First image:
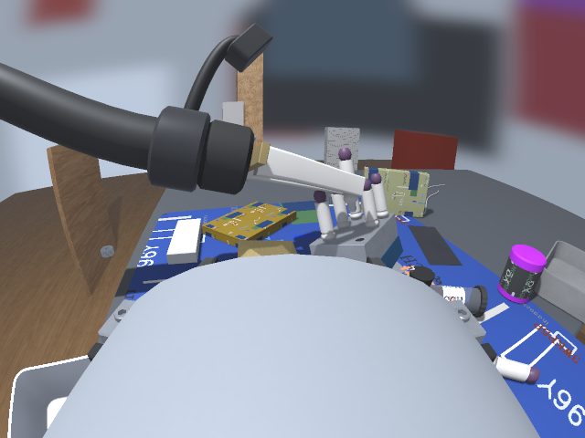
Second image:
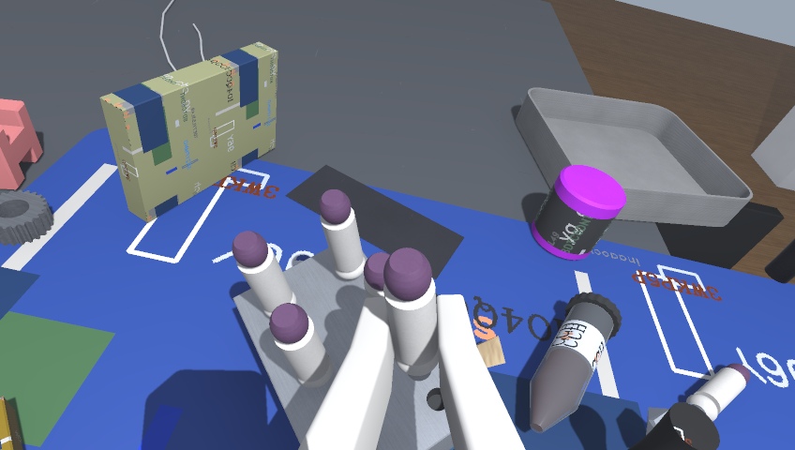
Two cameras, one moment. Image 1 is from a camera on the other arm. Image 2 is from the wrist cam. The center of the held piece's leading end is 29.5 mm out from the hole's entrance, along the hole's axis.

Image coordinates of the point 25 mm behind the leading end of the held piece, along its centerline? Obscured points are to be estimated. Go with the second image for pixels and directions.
[415, 337]

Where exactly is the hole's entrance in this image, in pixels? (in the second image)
[437, 399]

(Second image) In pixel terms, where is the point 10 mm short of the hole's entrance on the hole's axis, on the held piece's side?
[438, 391]

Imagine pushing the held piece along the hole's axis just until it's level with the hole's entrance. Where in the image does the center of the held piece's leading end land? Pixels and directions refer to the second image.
[420, 396]

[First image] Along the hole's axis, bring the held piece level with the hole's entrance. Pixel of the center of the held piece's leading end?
[357, 238]

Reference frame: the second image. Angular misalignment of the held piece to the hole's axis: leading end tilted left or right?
right

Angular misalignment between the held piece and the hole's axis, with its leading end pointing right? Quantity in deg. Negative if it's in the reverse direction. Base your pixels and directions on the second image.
2

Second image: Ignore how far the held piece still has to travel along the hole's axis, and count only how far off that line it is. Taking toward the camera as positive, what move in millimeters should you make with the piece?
1 mm

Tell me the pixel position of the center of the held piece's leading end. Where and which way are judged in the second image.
[419, 371]

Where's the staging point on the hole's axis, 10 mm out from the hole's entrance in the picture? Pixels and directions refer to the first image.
[358, 230]

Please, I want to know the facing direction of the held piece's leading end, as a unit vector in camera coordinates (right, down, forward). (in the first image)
[0.15, 0.98, 0.15]

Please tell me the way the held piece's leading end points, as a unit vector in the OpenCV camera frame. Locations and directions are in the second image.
[0.09, 0.68, 0.73]

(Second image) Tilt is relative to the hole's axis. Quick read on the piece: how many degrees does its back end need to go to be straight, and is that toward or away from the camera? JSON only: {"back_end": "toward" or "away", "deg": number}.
{"back_end": "toward", "deg": 6}

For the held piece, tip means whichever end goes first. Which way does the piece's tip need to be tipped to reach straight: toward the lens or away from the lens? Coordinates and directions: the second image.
Away from the lens, by 6°.

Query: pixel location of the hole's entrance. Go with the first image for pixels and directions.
[360, 239]

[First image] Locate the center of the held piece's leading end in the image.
[352, 211]

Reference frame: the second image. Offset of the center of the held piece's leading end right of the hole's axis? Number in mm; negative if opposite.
-7

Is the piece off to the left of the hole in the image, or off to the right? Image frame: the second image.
It's off to the left.
